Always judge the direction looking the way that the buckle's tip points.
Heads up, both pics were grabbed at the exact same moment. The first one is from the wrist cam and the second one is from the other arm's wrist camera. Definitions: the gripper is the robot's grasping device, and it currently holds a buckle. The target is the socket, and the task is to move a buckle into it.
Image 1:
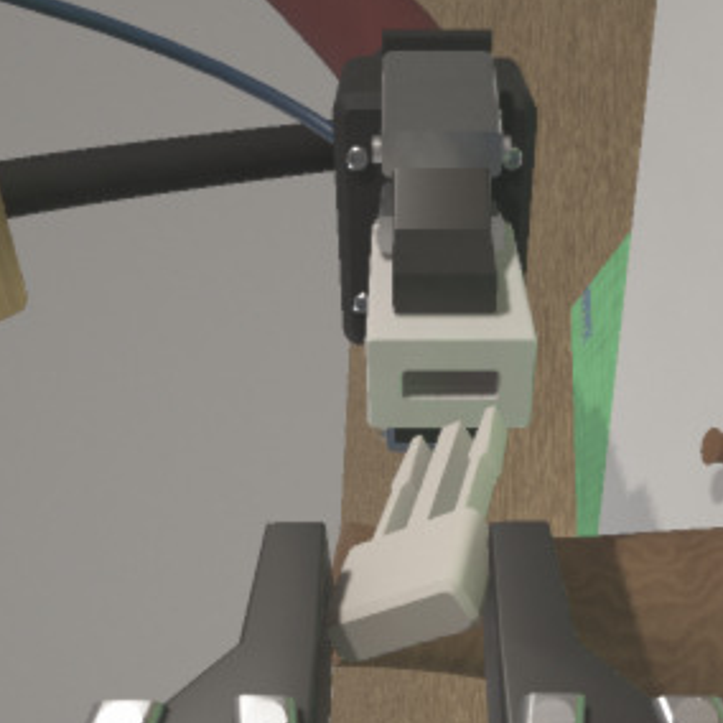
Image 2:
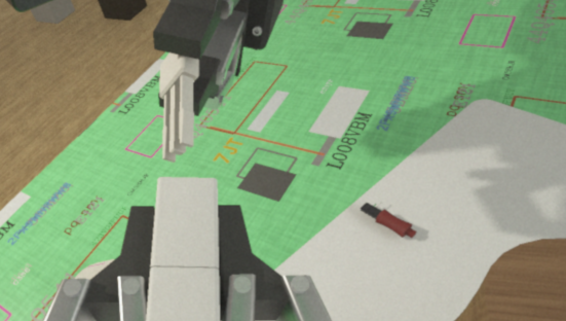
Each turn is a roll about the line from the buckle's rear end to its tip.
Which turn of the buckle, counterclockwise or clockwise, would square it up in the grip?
clockwise

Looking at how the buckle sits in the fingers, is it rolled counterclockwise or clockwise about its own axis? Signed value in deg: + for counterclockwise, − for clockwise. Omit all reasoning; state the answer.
+30

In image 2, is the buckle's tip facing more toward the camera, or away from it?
toward
